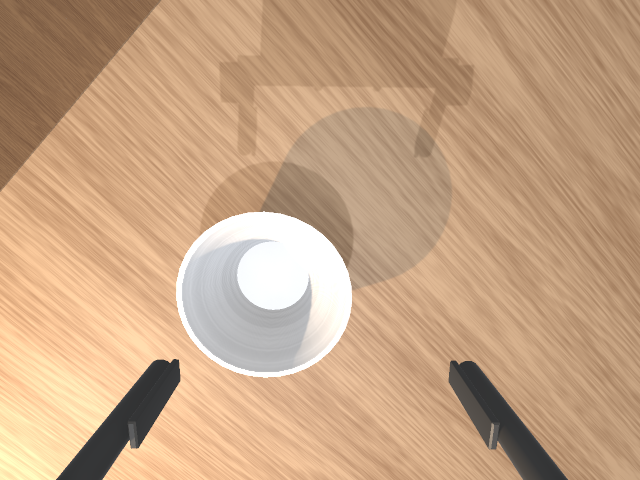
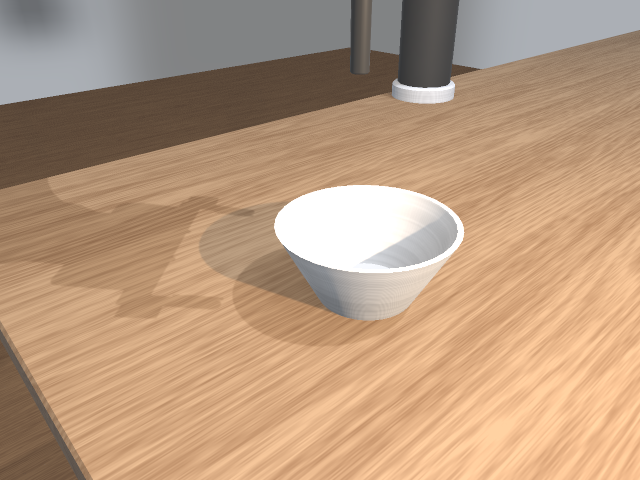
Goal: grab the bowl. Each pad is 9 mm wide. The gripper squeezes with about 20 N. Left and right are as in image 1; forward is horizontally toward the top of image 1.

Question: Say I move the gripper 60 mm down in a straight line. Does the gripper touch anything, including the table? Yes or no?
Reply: No
